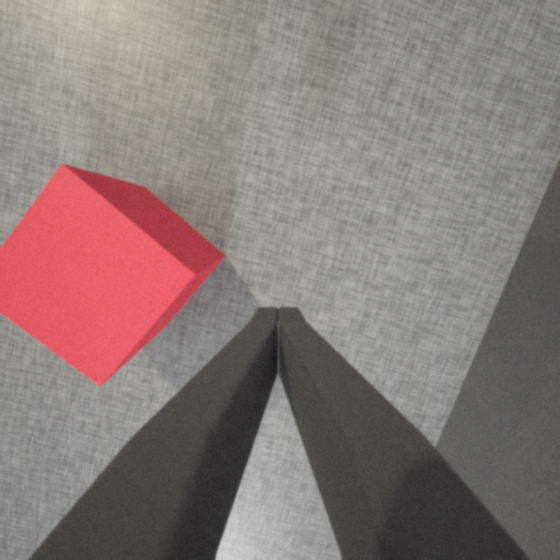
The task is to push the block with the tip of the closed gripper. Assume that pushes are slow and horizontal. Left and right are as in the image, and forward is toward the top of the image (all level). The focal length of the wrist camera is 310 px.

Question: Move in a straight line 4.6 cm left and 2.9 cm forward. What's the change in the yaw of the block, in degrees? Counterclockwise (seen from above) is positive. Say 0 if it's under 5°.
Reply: 23

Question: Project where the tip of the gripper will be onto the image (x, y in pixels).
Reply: (172, 267)
